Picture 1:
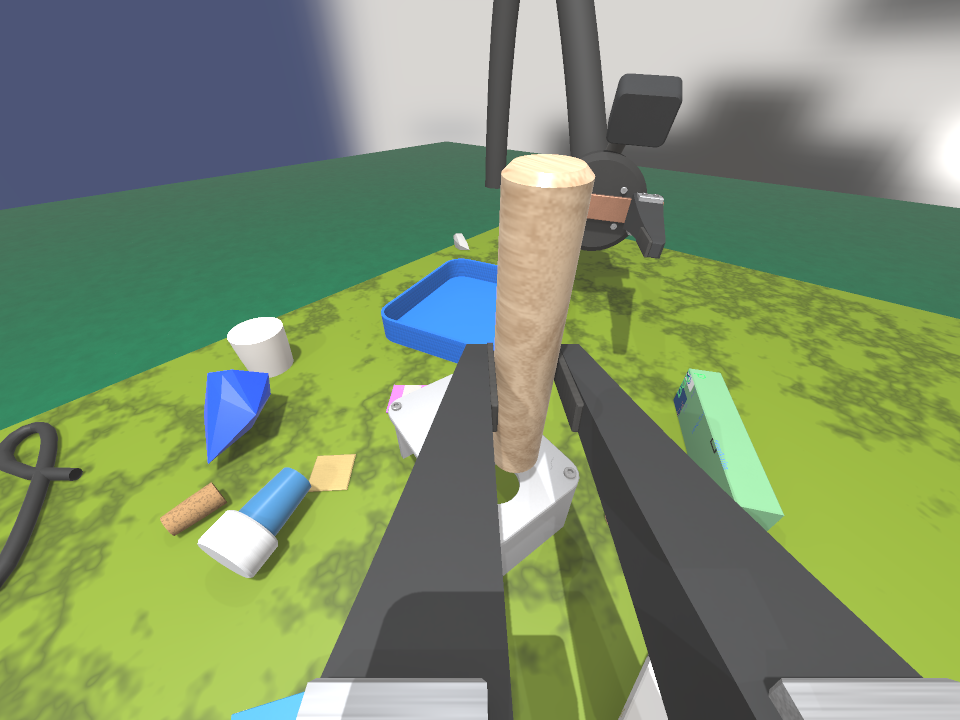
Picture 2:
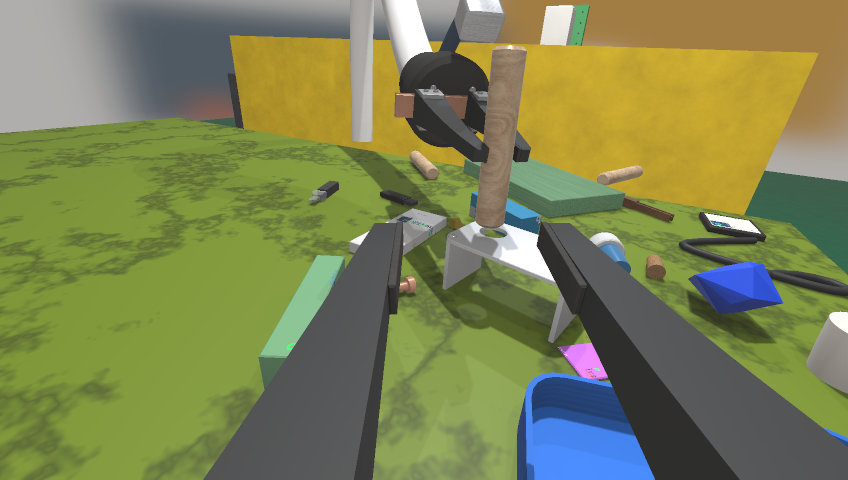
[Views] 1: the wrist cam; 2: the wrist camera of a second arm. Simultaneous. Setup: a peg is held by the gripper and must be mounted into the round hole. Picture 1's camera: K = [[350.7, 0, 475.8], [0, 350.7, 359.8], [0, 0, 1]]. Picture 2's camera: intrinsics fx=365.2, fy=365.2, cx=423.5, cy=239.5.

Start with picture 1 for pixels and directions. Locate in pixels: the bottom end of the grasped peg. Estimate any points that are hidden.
(513, 454)
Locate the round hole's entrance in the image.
(495, 481)
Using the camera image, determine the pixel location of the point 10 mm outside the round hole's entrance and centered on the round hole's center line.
(496, 466)
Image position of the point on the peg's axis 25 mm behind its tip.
(518, 414)
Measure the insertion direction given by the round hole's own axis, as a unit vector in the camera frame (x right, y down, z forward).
[0.00, 0.78, 0.63]
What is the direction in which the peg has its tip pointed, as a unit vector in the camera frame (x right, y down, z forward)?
[0.00, 0.74, 0.67]
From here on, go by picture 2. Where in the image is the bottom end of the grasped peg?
(489, 224)
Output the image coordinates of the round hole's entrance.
(493, 232)
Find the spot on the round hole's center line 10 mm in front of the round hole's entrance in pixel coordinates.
(495, 218)
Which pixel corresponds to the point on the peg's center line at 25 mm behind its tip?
(493, 187)
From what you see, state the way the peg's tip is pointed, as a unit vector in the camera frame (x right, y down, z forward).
[-0.04, 0.92, 0.38]
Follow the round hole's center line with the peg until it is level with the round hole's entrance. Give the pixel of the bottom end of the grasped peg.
(487, 236)
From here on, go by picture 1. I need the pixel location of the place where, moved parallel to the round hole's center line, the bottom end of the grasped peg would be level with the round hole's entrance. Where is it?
(512, 467)
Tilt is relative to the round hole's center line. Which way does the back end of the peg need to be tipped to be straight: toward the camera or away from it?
The back end needs to be tipped away from the camera.
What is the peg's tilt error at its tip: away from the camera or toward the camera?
The tip is off by 3° away from the camera.
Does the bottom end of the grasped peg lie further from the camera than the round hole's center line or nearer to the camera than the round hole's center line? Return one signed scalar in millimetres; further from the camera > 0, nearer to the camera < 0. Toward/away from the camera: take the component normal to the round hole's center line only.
7.5
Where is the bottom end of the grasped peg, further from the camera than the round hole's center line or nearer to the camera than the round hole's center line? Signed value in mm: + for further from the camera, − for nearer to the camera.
7.5
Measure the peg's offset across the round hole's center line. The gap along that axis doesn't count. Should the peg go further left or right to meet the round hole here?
left
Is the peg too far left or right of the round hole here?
right
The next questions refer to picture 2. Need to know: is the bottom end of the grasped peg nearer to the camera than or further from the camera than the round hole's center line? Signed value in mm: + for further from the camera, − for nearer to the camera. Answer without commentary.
-9.1
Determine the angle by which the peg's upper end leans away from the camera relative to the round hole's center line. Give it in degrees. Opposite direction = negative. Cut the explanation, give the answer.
3
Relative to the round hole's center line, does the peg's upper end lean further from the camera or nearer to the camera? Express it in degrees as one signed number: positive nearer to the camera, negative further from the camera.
-3
